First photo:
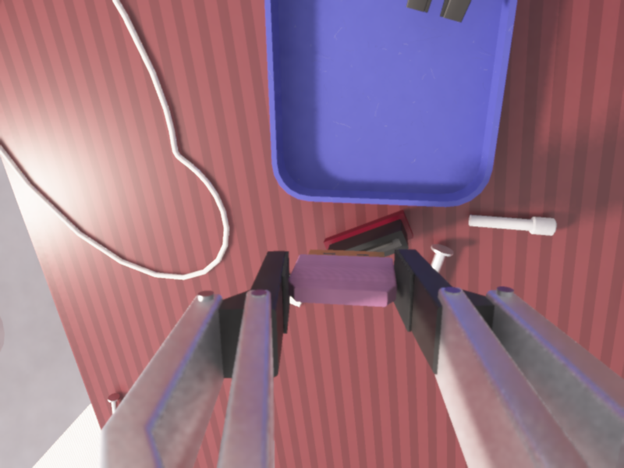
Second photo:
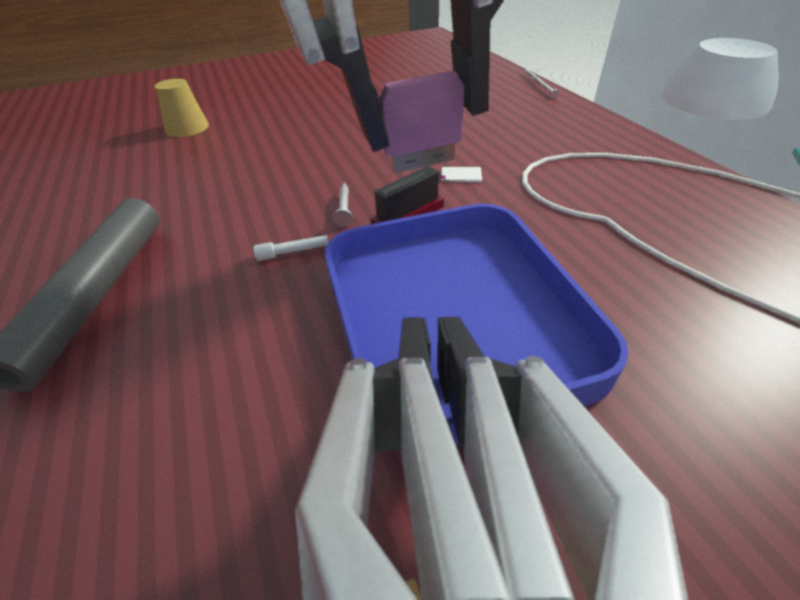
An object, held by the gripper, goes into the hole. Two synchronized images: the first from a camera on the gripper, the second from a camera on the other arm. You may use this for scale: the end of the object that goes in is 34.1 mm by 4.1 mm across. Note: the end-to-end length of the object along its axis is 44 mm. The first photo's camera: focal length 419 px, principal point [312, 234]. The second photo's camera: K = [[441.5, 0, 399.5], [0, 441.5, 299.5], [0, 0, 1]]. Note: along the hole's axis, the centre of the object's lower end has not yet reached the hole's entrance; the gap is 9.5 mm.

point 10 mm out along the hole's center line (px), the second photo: [407, 164]
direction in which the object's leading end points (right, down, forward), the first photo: [0.13, -0.30, 0.94]
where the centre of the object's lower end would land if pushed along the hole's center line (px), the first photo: [348, 246]
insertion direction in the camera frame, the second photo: [0.03, 0.72, 0.70]
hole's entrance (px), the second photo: [407, 181]
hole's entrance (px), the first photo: [365, 253]
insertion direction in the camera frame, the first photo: [0.18, -0.35, 0.92]
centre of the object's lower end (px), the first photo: [346, 254]
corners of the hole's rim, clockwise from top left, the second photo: [380, 191], [427, 168], [433, 171], [386, 194]
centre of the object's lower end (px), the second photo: [423, 165]
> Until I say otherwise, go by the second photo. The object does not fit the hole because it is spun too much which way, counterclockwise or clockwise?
clockwise
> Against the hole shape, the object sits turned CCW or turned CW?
CW
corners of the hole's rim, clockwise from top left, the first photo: [331, 260], [398, 237], [401, 245], [334, 268]
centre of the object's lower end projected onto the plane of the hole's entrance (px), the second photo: [423, 181]
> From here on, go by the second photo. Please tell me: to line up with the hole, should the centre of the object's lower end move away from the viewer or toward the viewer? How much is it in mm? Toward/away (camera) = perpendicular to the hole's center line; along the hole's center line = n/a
0 mm
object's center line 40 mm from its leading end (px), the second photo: [421, 88]
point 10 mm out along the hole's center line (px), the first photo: [364, 262]
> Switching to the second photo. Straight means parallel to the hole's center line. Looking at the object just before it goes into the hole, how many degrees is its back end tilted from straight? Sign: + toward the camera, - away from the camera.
+4°
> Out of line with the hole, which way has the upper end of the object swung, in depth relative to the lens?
Toward the lens
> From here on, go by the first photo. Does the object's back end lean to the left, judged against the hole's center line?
no
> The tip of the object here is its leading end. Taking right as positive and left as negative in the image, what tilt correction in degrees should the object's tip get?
2°
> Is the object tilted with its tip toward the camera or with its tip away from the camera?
It's tilted 4° with its tip away from the camera.
